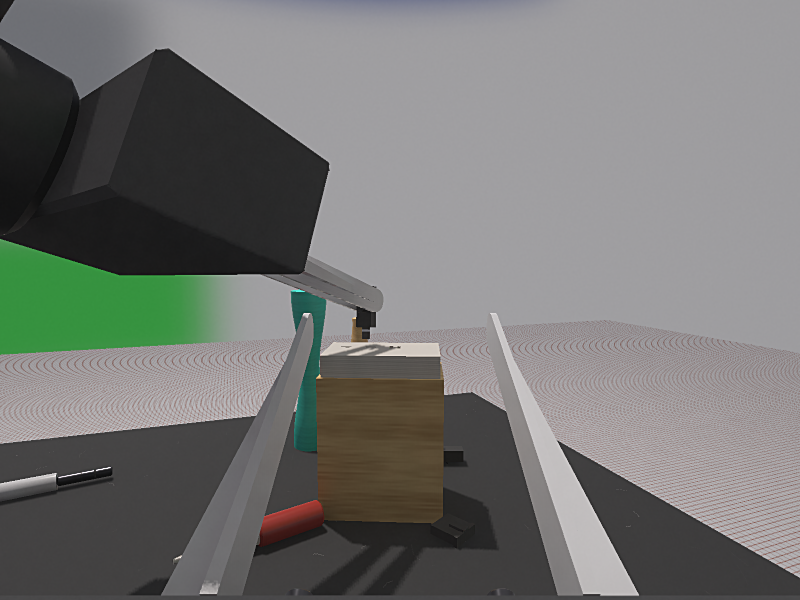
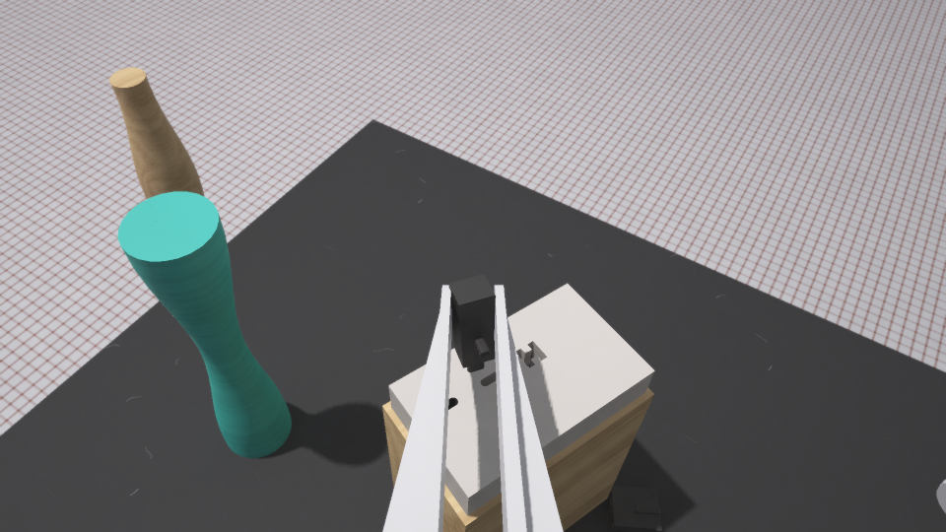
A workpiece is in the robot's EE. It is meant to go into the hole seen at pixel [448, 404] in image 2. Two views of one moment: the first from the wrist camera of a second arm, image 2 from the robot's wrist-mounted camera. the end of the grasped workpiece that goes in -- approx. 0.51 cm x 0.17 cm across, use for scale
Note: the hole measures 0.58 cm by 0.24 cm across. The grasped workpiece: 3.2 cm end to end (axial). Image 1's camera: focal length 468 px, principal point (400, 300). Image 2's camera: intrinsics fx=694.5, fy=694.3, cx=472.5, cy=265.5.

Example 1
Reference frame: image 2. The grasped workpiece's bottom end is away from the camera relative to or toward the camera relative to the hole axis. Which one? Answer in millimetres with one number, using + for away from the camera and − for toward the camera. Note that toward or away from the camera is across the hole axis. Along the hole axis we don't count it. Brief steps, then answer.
Image 2: bottom at (475, 368), hole at (448, 404)
Image 1: bottom at (365, 339), hole at (346, 346)
Let g be the gap along the axis, d the offset away from image 2's camera, and s the offset to the right in image 2
s ≈ 7.3 mm
In image 2 it looks 9.9 mm out along the axis: 0.48 g + 0.88 d - 0.03 s = 9.9
In image 1 it looks 4.4 mm out along the axis: 0.98 g + 0.13 d - 0.14 s = 4.4
Solving: g = 4.3 mm, d = 9.1 mm
Final answer: 9.1
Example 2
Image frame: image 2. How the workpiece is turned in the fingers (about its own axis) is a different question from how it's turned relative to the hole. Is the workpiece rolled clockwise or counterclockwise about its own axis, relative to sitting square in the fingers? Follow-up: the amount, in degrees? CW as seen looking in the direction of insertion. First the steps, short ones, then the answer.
Across its bottom, its midline runs from (467, 371) to (484, 366)
Square in the fingers, that would run from (466, 368) to (484, 368)
So it's rolled about 19° counterclockwise
Final answer: Counterclockwise, 19 deg
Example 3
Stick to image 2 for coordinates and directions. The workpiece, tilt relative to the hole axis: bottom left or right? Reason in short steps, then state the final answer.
Bottom at (475, 368)
30 mm back along its center line: (472, 294)
If it were straight, that would be at (479, 304)
The difference has a component of 7.9 px left
At about 4.02 px/mm, that's 7.9 / 4.02 = 2.0 mm
Its tail end leans asin(2.0 / 30) = 4° that way, so its bottom points right
Final answer: Right
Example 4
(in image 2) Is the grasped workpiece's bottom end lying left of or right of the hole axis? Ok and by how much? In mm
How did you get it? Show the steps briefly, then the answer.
Bottom at (475, 368), hole at (448, 404)
Gap along the axis ≈ 4.2 mm
Pushed straight in, it lands at (475, 376)
Its miss has a component of 26.1 px right
Scale that way ≈ 3.57 px/mm
Offset = 26.1 / 3.57 = 7.3 mm
Final answer: Right, 7.3 mm
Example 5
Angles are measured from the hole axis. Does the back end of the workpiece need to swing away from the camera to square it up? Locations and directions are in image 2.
No
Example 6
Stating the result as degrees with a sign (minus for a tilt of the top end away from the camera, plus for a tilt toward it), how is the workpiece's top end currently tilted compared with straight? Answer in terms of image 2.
-6°
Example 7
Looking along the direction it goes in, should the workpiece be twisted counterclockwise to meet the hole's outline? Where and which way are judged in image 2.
Yes.
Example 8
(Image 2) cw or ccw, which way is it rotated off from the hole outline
cw
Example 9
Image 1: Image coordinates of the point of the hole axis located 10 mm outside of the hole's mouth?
(346, 330)
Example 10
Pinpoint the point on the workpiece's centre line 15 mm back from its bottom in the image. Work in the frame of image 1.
(366, 314)
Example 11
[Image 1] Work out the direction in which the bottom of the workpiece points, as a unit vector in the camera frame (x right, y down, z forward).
[-0.02, 1.00, -0.03]
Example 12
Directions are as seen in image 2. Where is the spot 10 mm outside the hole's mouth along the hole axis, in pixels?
(448, 386)
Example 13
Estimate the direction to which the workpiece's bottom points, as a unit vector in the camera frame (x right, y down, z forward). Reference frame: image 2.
[0.03, 0.72, 0.69]
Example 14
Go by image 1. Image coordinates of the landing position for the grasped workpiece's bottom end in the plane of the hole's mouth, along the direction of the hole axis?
(365, 346)
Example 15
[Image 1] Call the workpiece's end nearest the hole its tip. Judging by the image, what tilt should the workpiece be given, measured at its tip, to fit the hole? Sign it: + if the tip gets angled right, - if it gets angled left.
2°
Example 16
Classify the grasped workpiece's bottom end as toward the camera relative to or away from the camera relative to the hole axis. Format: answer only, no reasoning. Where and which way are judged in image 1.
Away
